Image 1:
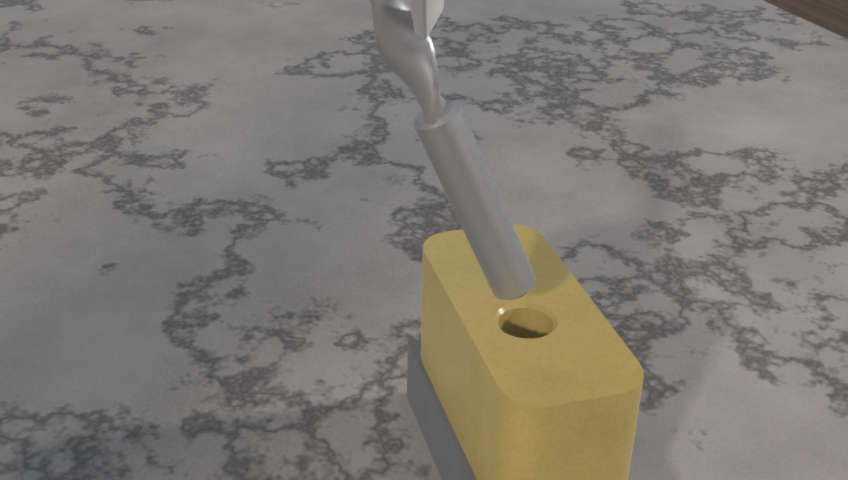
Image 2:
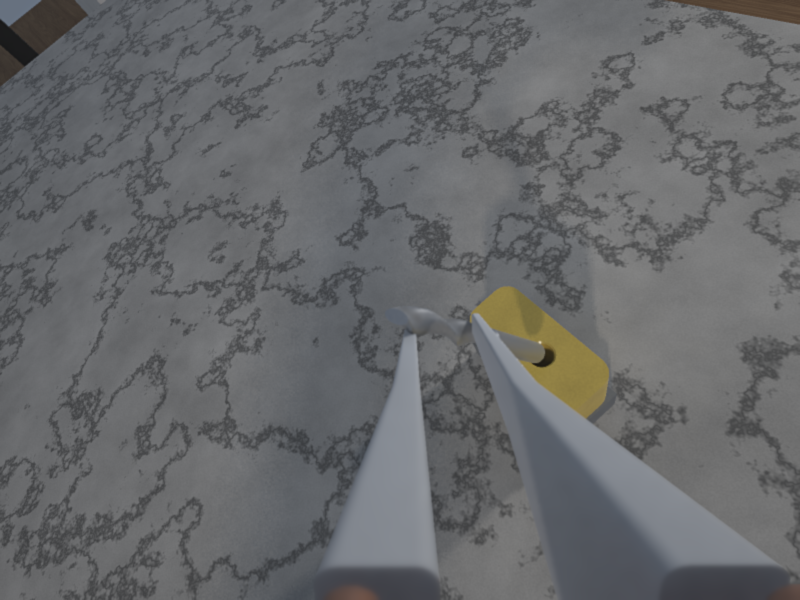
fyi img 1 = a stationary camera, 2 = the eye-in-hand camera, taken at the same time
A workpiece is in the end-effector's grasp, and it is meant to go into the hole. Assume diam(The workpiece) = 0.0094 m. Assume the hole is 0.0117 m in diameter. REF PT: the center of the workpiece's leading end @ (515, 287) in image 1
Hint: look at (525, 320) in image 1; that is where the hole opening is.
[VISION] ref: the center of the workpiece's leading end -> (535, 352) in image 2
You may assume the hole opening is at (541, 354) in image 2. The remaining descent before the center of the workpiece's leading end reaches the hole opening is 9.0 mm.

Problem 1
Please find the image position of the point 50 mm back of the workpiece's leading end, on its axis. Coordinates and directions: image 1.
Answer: (421, 82)

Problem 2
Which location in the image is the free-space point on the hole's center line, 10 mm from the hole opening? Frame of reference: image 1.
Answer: (529, 280)

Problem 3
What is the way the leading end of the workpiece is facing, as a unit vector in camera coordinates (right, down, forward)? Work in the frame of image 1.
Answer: [0.38, 0.77, 0.51]

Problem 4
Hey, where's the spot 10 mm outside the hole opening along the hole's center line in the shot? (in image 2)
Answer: (539, 346)

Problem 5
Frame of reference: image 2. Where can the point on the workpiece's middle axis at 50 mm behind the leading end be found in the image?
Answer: (479, 338)

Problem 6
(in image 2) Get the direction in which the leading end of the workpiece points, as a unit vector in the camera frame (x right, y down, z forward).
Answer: [0.63, 0.19, 0.75]

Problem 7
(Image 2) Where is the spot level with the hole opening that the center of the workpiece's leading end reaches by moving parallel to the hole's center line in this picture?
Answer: (536, 359)

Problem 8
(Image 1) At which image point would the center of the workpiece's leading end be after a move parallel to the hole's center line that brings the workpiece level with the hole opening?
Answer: (512, 323)

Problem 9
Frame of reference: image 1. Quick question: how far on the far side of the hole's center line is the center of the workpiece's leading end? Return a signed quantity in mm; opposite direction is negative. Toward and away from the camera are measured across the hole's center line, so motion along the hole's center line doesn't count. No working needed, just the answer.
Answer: -2

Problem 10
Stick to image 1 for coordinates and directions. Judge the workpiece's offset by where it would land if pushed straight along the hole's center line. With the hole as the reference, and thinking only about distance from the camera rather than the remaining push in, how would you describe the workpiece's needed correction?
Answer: Further from the camera

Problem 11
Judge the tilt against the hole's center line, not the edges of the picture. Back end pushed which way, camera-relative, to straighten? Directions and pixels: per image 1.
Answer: Away from the camera.

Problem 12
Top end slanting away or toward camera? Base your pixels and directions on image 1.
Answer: toward

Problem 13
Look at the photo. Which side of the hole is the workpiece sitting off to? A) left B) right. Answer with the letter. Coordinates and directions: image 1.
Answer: A

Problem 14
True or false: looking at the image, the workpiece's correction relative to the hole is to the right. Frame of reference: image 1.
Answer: True

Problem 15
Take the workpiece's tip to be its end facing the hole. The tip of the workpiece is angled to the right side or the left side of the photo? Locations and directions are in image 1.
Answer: It is angled to the right side.

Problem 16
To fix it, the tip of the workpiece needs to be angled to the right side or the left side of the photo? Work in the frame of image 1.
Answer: It needs to be angled to the left side.
